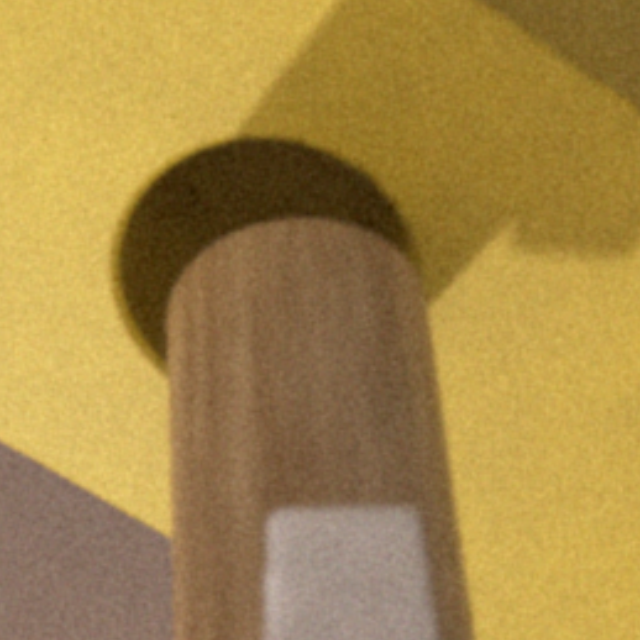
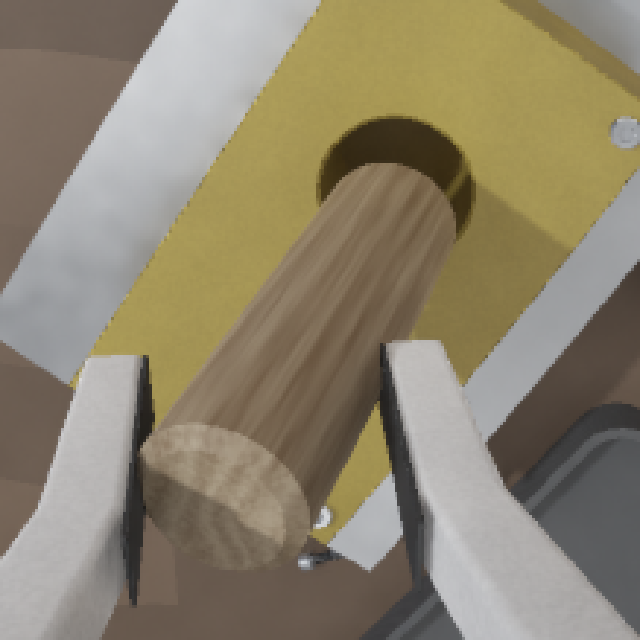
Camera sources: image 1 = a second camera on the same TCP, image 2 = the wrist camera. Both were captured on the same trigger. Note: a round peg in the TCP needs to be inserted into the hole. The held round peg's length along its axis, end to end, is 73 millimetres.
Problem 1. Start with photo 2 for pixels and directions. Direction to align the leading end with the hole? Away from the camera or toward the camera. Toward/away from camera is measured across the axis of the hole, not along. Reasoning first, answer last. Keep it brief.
Photo 2: leading end at (394, 217), hole at (395, 192)
Photo 1: leading end at (296, 304), hole at (266, 279)
Let g be the gap along the axis, d the offset away from photo 2's camera, and s the offset to the right in photo 2
s ≈ 0.4 mm
In photo 2 it looks 3.9 mm out along the axis: 0.32 g + 0.95 d = 3.9
In photo 1 it looks 1.5 mm out along the axis: 0.48 g - 0.03 d - 0.88 s = 1.5
Solving: g = 4.0 mm, d = 2.7 mm
So: toward

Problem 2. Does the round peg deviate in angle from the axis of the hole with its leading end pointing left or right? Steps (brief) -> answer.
Leading end at (394, 217)
50 mm back along its center line: (285, 395)
If it were straight, that would be at (373, 360)
The difference has a component of 82.3 px left
At about 8.38 px/mm, that's 82.3 / 8.38 = 9.8 mm
Its back end leans asin(9.8 / 50) = 11° that way, so its leading end points right
So: right

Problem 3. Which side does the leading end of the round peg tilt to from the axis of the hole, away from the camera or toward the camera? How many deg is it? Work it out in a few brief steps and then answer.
Leading end at (394, 217)
50 mm back along its center line: (285, 395)
If it were straight, that would be at (373, 360)
The difference has a component of 53.8 px away from the camera
At about 7.36 px/mm, that's 53.8 / 7.36 = 7.3 mm
Its back end leans asin(7.3 / 50) = 8° that way, so its leading end points toward the camera
So: toward, 8 deg

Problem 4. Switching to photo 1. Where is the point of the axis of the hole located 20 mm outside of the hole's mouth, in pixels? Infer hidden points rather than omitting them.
(244, 407)

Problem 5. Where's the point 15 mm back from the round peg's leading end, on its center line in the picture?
(307, 435)

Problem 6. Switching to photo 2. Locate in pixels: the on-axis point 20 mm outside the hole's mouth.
(389, 236)

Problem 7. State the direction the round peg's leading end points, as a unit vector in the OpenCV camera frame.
[0.35, -0.44, 0.83]

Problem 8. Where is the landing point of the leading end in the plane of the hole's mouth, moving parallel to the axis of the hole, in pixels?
(395, 209)

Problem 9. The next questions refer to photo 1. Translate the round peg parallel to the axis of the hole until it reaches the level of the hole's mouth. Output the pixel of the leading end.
(300, 279)

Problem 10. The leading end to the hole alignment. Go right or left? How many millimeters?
left, 2.7 mm

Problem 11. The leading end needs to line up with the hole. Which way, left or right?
left
